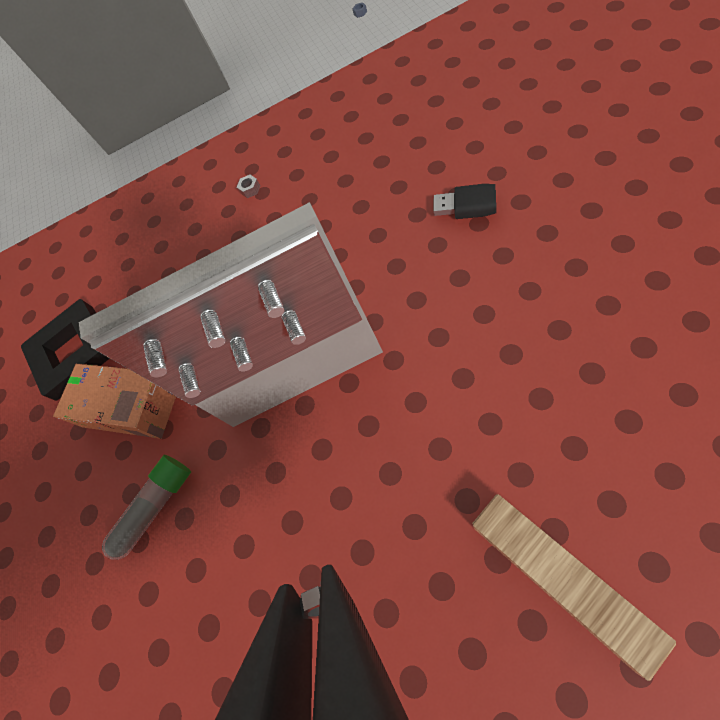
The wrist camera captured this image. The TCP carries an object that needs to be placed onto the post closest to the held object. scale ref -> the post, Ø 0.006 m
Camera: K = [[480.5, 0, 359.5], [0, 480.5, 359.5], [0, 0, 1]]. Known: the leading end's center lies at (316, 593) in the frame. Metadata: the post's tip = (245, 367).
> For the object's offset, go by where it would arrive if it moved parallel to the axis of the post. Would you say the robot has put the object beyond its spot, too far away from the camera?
No

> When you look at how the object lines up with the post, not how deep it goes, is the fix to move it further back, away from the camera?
Yes

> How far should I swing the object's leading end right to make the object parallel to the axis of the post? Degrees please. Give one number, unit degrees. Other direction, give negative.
-6.2

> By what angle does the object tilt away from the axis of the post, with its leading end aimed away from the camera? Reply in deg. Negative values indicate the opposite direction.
15.1
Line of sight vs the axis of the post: 57.9°
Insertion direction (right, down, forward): [-0.38, -0.80, 0.47]
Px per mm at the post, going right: 2.7
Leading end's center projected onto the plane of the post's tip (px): (241, 365)
